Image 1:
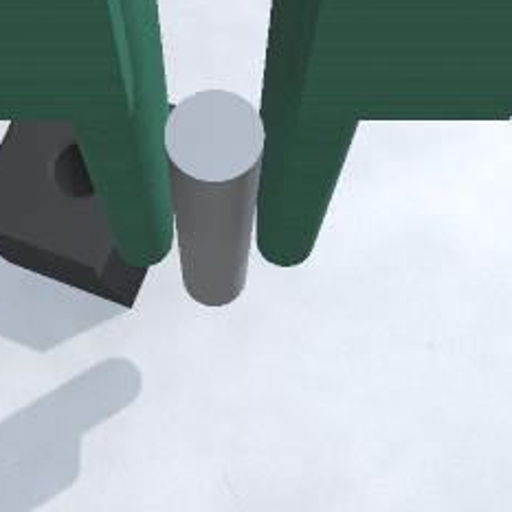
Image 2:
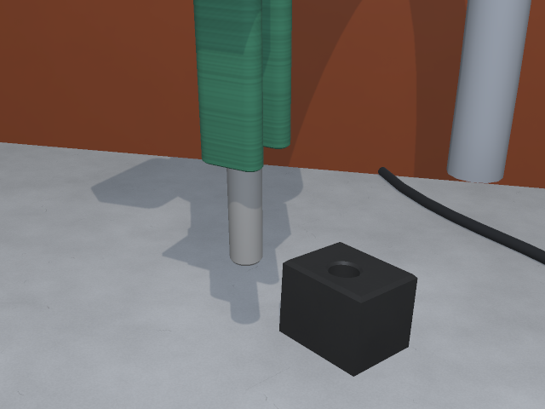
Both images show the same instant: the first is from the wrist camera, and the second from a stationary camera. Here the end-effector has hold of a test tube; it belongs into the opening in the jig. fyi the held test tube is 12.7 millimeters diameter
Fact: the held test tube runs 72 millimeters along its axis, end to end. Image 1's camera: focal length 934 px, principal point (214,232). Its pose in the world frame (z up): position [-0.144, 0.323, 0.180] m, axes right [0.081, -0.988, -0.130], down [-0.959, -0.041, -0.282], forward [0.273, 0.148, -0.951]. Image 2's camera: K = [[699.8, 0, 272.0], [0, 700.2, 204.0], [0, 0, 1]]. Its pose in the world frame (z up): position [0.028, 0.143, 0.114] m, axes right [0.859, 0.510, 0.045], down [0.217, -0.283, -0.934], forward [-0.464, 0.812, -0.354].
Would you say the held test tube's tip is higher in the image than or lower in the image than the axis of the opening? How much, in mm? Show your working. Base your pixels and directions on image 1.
Lower end at (214,276), opening at (80,167)
Gap along the axis ≈ 10.8 mm
Pushed straight in, it lands at (221,288)
Its miss has a component of 126.7 px down in the image
Scale that way ≈ 4.36 px/mm
Offset = 126.7 / 4.36 = 29.1 mm
So: lower, 29.1 mm
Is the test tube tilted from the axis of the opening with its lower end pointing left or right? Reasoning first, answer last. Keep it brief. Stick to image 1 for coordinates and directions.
Lower end at (214,276)
50 mm back along its center line: (214,193)
If it were straight, that would be at (171,198)
The difference has a component of 43.0 px right
At about 6.59 px/mm, that's 43.0 / 6.59 = 6.5 mm
Its back end leans asin(6.5 / 50) = 7° that way, so its lower end points left
So: left
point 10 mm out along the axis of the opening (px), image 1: (68,151)
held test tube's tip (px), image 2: (246,257)
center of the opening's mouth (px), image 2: (344,269)
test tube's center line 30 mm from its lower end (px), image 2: (244,187)
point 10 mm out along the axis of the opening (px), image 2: (346,247)
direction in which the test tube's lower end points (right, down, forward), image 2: [0.00, 0.88, 0.47]
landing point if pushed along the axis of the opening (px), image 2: (245,283)
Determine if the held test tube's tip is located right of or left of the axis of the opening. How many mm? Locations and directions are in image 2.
left, 39.1 mm
